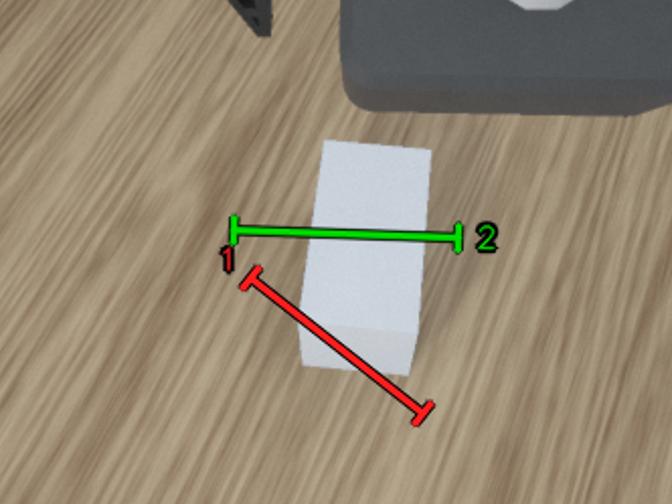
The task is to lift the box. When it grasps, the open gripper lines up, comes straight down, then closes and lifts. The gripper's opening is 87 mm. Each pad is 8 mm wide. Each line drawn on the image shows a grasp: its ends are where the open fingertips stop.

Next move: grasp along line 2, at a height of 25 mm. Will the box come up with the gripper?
Yes
